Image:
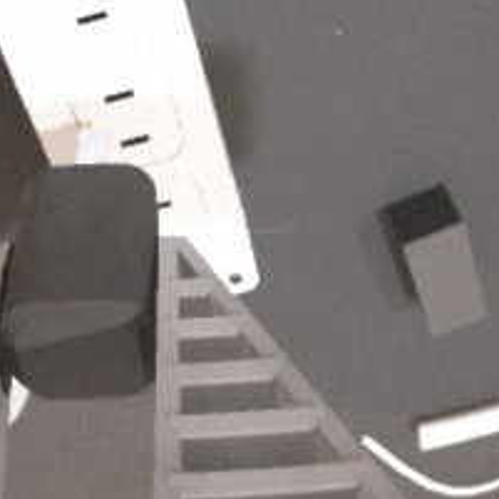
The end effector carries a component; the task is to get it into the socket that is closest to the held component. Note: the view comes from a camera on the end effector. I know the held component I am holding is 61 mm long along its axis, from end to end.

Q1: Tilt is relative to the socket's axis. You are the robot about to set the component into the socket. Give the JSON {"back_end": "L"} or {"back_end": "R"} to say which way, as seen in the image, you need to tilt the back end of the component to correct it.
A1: {"back_end": "R"}

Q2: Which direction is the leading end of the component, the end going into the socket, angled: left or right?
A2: right

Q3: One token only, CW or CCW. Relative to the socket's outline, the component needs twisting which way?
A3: CCW

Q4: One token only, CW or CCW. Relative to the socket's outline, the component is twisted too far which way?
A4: CW

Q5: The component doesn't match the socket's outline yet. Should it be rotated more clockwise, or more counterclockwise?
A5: It should be rotated more counterclockwise.

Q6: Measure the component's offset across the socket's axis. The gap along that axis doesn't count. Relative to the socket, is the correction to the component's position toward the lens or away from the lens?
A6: Toward the lens

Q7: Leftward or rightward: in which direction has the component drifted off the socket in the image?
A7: Leftward

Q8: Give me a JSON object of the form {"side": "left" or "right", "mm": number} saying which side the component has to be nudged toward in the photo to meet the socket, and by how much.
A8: {"side": "right", "mm": 6.5}

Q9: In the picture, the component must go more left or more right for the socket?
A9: More right
